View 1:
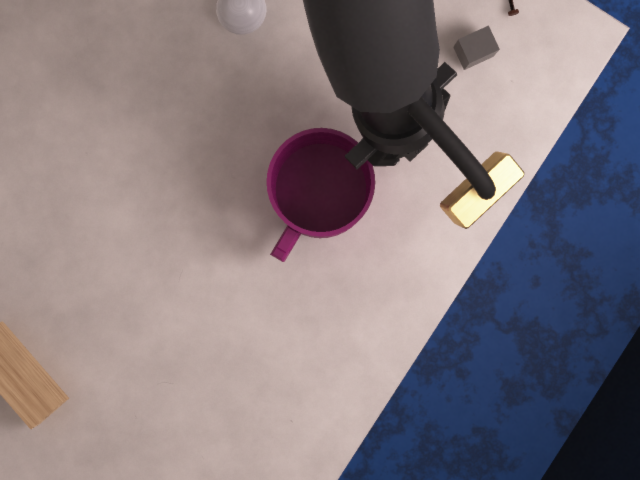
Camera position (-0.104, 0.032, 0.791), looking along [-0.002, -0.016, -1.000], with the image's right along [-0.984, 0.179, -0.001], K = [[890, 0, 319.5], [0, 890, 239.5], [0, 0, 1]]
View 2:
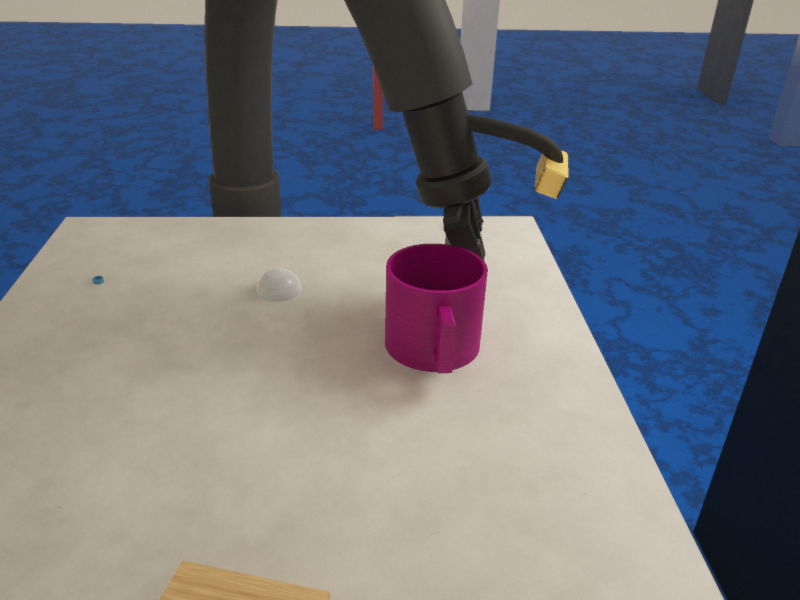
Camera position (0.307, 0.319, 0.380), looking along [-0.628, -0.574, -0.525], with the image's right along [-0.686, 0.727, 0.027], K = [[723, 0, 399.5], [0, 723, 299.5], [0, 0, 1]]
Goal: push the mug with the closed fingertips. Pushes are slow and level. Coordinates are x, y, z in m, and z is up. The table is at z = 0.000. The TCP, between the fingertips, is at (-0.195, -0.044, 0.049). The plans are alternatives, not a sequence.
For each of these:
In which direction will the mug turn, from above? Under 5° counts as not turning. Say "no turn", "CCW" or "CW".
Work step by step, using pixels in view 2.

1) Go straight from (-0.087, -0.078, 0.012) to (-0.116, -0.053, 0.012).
Center of mass: (435, 316)
Path: (369, 320) to (411, 319)
Looking along the push, its line passes 0.027 m left of the center of mass.
Pushing on the left turns it clockwise.
Answer: CW

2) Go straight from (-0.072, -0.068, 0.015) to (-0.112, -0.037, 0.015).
Center of mass: (435, 316)
Path: (366, 329) to (421, 325)
Looking along the push, its line passes 0.013 m left of the center of mass.
Pushing on the left turns it clockwise.
Answer: CW
